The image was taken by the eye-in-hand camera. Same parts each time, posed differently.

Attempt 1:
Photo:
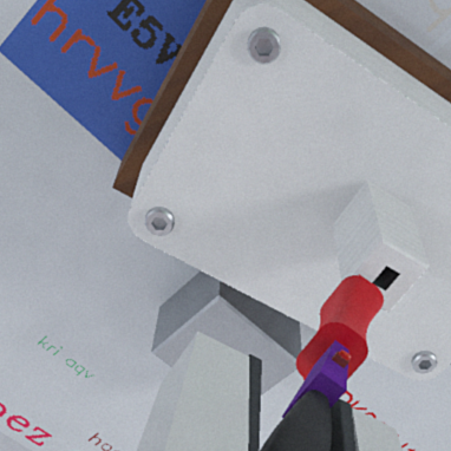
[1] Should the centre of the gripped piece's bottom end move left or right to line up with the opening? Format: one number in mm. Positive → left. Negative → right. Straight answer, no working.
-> -4.3
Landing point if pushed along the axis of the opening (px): [358, 282]

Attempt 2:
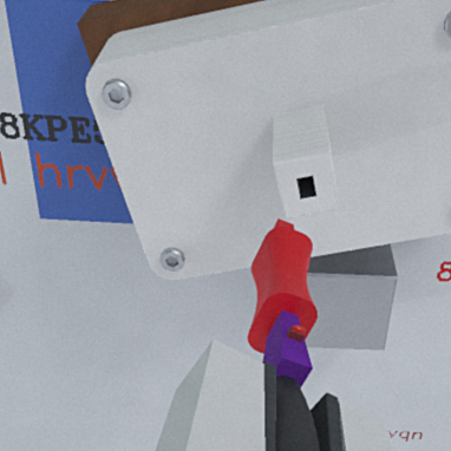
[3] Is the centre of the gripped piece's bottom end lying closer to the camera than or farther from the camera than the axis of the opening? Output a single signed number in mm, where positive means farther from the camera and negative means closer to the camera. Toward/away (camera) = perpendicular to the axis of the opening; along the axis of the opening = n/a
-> -0.4
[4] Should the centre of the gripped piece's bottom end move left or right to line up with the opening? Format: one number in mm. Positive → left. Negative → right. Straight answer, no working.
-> -4.2
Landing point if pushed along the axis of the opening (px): [281, 186]

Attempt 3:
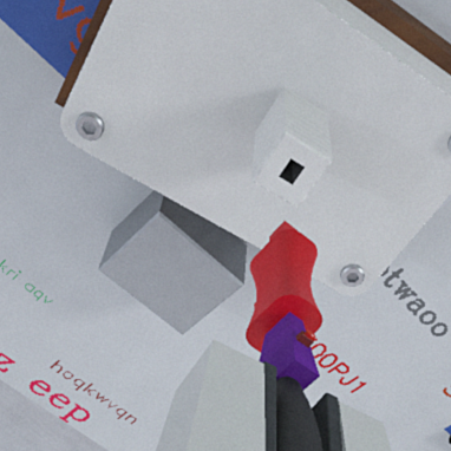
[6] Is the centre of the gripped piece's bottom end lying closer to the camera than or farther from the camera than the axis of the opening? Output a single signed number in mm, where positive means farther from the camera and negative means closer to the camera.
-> +2.0
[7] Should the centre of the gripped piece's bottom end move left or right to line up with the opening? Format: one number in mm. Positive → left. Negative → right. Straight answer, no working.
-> -1.4
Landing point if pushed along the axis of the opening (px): [283, 183]

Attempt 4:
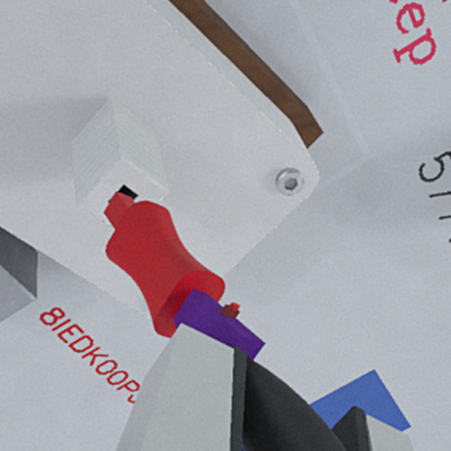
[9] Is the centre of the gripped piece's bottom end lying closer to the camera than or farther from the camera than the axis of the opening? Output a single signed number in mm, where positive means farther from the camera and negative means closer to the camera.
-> -3.1
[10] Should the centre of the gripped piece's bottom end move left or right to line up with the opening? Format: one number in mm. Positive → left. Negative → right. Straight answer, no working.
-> -1.0
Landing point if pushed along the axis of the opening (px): [113, 180]

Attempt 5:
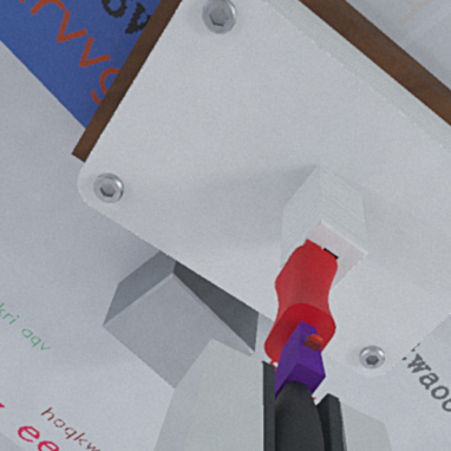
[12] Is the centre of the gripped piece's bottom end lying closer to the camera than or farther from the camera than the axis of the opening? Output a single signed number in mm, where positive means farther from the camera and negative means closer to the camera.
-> -1.9
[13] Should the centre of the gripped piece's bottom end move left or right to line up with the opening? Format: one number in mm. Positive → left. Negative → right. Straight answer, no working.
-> -2.4
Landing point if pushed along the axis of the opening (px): [308, 250]
